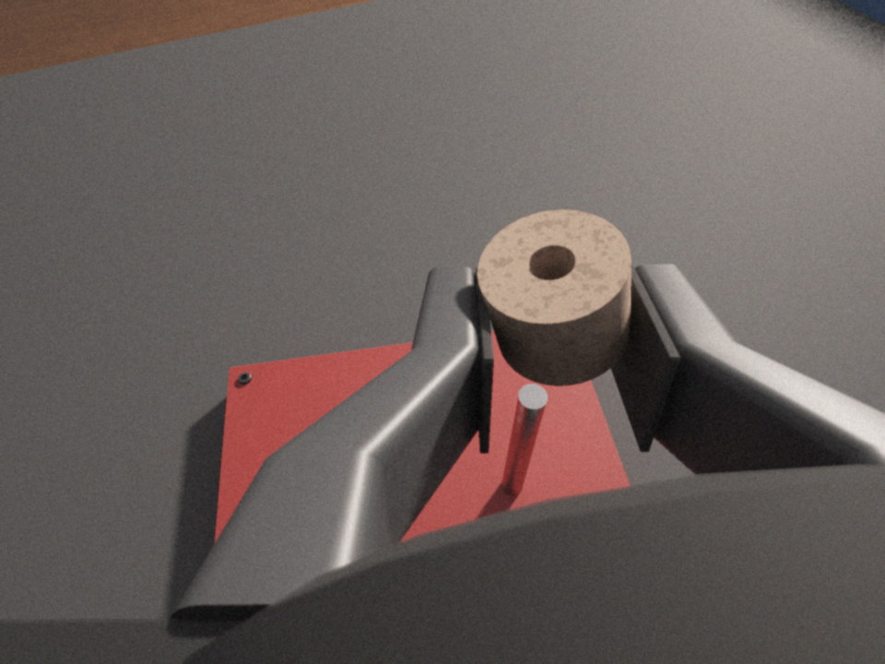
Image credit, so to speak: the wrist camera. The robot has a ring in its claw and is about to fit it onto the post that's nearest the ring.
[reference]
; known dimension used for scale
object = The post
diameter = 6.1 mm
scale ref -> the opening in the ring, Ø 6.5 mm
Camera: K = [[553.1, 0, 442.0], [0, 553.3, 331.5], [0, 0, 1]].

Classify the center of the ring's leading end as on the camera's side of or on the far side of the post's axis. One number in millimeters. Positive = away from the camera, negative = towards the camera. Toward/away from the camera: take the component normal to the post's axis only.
-5.0

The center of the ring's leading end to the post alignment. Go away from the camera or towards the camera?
away
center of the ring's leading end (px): (561, 331)
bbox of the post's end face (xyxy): [518, 383, 547, 409]
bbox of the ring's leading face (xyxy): [498, 281, 629, 387]
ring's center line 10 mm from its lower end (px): (555, 291)
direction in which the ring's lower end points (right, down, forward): [0.25, 0.58, 0.78]
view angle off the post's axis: 31°
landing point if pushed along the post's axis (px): (537, 419)
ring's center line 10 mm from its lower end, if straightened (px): (572, 290)
